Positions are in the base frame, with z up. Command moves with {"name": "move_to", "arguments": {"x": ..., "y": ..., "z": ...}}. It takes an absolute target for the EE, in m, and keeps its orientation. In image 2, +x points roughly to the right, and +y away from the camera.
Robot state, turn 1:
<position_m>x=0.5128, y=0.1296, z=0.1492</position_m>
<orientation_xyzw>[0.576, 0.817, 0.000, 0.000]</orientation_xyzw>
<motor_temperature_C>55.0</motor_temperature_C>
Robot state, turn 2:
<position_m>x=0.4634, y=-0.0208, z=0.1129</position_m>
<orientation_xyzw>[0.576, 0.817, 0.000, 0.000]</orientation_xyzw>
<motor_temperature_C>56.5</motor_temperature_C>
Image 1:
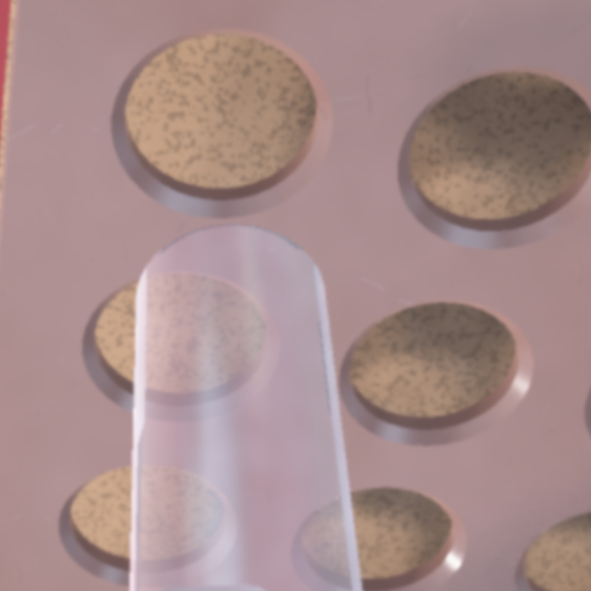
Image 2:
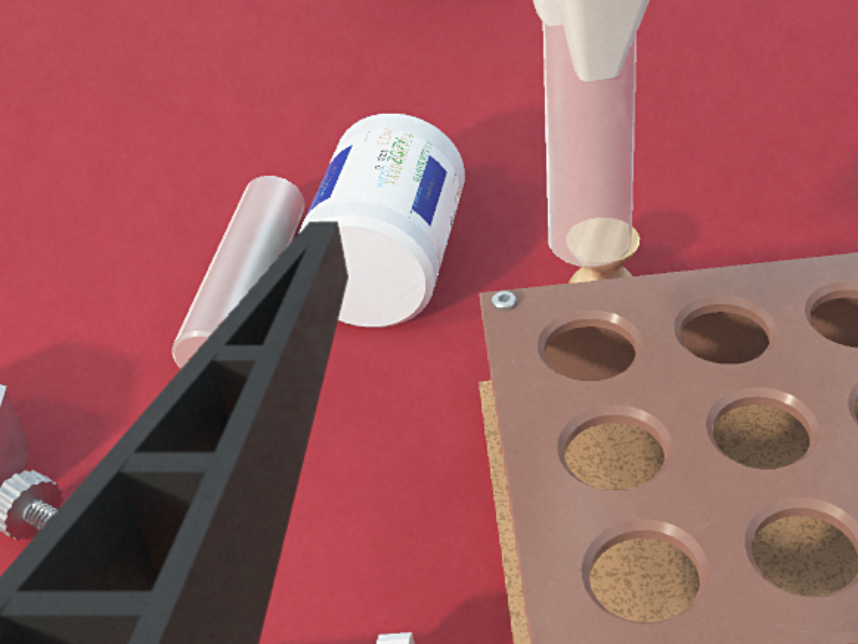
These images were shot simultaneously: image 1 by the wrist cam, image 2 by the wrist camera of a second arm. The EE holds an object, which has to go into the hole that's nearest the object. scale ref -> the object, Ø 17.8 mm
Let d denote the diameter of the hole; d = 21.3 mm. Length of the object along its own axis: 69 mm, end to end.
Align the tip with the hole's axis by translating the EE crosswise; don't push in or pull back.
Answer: {"name": "move_to", "arguments": {"x": 0.4634, "y": -0.0207, "z": 0.1129}}
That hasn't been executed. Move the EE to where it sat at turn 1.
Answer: {"name": "move_to", "arguments": {"x": 0.5128, "y": 0.1296, "z": 0.1492}}
